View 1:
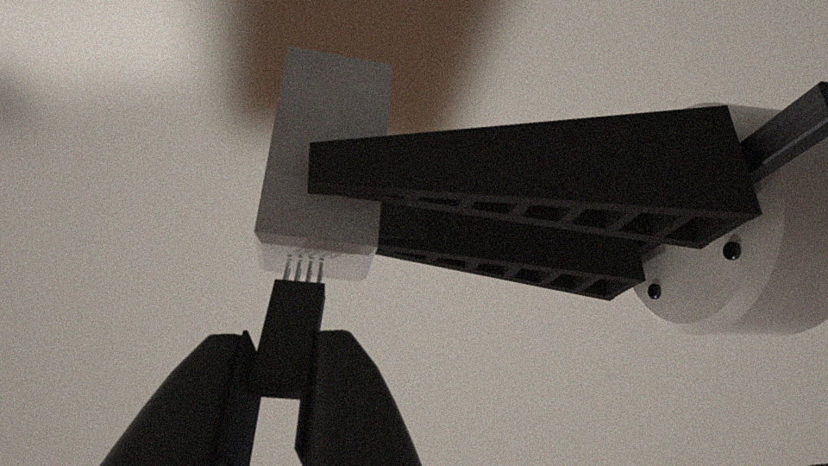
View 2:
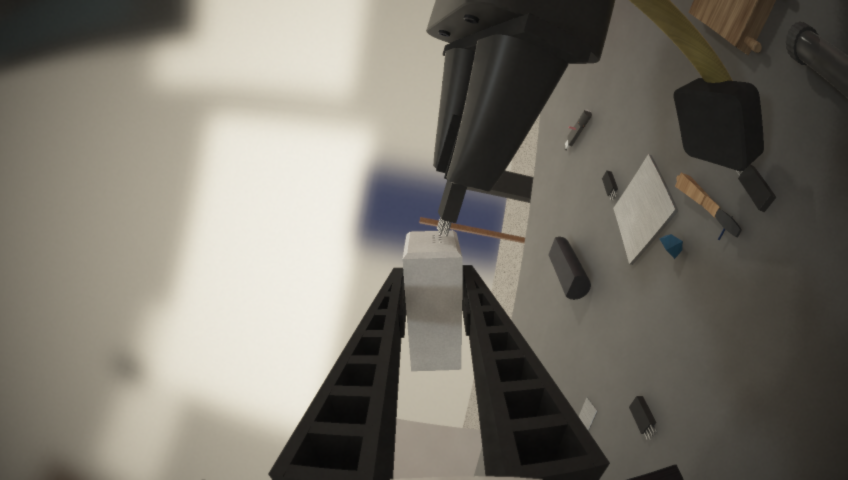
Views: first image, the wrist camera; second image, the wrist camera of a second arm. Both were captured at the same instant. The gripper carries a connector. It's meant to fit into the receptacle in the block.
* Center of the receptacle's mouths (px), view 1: (305, 259)
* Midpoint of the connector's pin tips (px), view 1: (305, 266)
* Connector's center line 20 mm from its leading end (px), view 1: (290, 340)
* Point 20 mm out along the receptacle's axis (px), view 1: (294, 341)
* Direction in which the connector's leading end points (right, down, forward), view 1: [0.02, -0.74, 0.68]
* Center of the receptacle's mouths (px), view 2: (437, 238)
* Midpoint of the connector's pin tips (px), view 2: (442, 232)
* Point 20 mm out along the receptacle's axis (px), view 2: (435, 190)
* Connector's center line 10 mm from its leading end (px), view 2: (449, 209)
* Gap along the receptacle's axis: 2.7 mm
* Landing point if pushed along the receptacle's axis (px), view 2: (442, 238)
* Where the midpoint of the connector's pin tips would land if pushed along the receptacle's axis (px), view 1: (306, 256)
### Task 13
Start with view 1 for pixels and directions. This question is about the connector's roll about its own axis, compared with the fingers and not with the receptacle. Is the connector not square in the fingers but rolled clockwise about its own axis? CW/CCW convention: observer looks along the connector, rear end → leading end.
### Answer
Yes
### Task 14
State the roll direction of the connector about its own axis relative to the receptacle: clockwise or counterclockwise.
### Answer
Counterclockwise
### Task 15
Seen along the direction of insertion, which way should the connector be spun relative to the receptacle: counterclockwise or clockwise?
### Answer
It should be spun clockwise.
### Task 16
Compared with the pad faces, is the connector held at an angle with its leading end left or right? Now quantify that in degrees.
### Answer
3.0° right
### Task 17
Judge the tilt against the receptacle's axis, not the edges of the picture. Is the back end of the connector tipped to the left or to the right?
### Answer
left
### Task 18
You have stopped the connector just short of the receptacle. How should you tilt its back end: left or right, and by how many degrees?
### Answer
Right, 2.9°
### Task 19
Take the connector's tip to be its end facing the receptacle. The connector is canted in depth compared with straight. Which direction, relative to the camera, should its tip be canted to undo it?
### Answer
Toward the camera
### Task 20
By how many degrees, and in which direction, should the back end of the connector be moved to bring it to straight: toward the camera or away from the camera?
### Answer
17.8°, away from the camera
